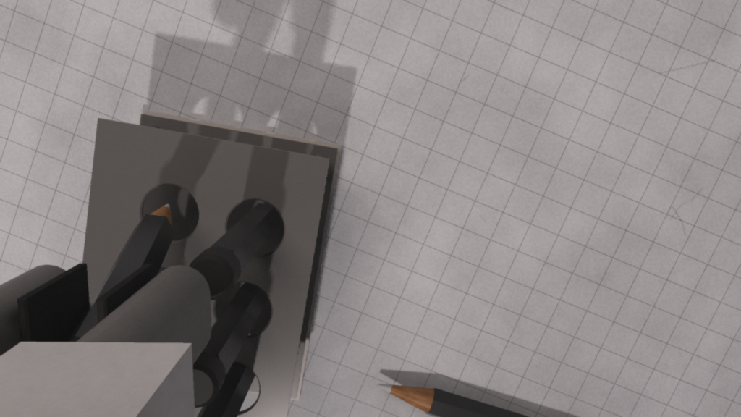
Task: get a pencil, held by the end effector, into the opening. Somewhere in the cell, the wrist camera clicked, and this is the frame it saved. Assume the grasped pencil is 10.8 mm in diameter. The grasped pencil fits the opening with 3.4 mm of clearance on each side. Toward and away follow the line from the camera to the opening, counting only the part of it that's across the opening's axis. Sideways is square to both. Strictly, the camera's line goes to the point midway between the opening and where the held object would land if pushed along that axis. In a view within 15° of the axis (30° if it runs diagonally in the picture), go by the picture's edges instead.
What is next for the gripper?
Swing the pencil's rear end 12° up in the image, pivoting on its leading end. Move the pencil 2 mm down in the image. Then guide it straight in.
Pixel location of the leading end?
(168, 205)
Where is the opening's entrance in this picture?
(170, 213)
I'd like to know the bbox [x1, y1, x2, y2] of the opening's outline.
[141, 185, 198, 241]
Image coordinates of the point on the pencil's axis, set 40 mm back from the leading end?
(140, 260)
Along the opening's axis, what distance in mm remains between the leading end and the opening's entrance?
2 mm
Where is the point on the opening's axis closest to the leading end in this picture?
(168, 214)
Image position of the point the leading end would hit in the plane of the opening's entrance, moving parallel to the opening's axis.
(169, 204)
